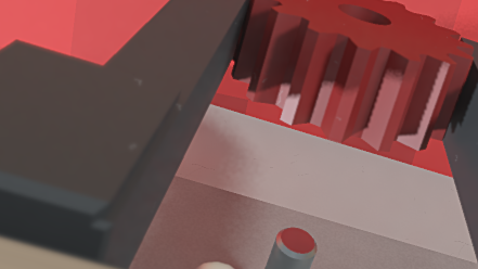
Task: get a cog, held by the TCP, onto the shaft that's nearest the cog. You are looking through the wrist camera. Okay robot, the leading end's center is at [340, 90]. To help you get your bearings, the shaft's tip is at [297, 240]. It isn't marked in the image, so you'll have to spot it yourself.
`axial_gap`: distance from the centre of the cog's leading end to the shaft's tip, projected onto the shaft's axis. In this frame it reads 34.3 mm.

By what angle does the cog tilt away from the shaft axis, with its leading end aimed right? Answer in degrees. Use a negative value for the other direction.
+2

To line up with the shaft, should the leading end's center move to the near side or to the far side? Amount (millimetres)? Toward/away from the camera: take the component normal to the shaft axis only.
near side, 14.8 mm

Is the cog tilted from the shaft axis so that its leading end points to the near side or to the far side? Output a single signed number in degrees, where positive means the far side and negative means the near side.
-3

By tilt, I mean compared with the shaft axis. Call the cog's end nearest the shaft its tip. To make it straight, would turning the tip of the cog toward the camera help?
No
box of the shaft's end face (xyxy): [280, 227, 314, 253]
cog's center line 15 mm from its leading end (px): [357, 36]
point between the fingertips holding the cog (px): [350, 40]
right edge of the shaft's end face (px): [314, 246]
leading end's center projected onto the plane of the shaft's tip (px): [299, 200]
